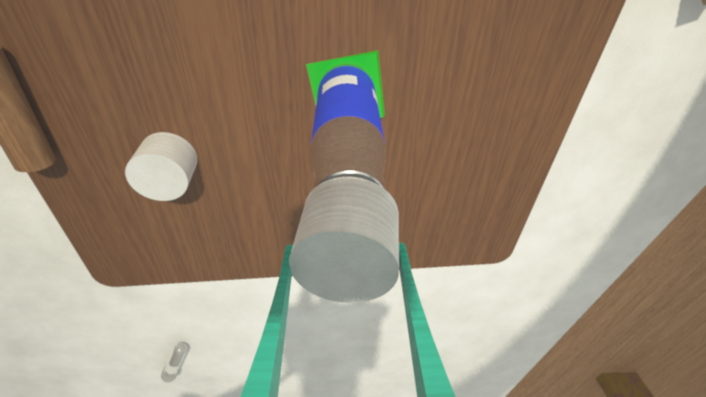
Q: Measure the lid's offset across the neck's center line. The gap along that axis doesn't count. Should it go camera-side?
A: No.
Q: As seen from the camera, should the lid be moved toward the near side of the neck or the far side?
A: far
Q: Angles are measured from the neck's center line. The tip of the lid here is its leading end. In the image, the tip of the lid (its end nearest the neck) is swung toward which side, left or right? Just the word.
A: right
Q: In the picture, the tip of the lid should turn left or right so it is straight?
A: left
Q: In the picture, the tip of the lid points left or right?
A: right
